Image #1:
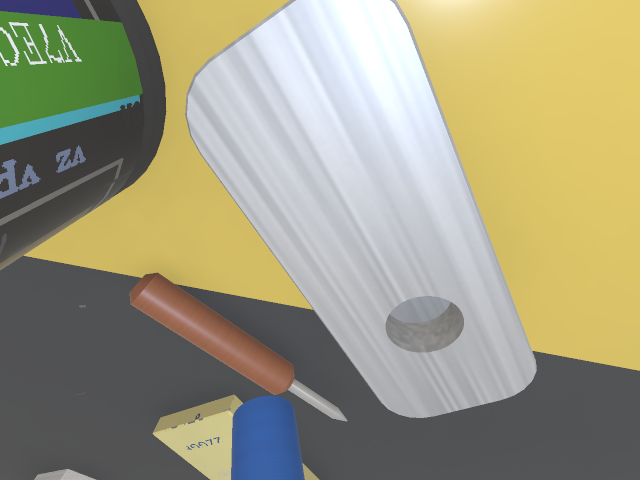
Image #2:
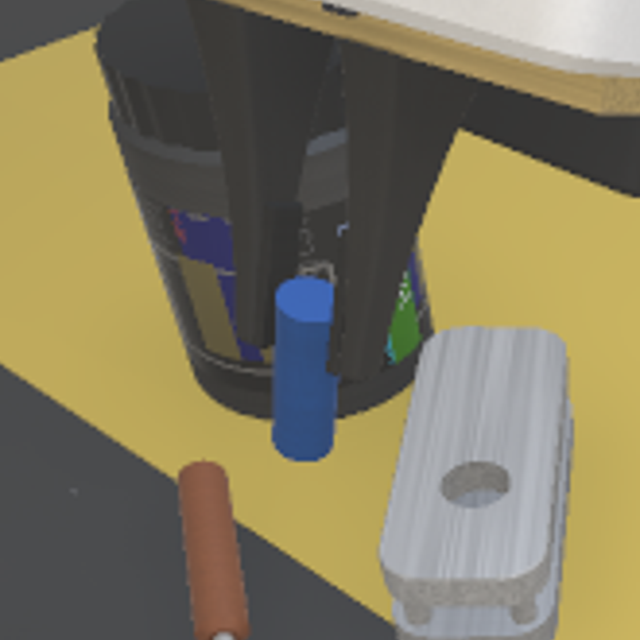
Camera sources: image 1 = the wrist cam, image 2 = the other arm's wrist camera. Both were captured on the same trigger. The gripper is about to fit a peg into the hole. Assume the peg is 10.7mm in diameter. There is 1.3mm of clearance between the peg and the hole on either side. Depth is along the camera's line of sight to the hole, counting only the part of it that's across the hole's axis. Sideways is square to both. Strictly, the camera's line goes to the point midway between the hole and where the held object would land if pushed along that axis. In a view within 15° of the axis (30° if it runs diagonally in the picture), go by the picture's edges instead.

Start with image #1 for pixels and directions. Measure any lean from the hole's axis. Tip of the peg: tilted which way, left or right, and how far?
16° to the left

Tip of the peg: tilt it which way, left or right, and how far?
16° to the right

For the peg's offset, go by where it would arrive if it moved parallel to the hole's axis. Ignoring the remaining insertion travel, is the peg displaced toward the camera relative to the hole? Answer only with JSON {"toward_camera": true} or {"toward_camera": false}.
{"toward_camera": false}

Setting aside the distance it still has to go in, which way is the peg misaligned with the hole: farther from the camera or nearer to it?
Farther

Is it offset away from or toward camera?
Away

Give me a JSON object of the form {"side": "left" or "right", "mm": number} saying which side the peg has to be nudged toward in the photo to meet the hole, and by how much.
{"side": "right", "mm": 27}
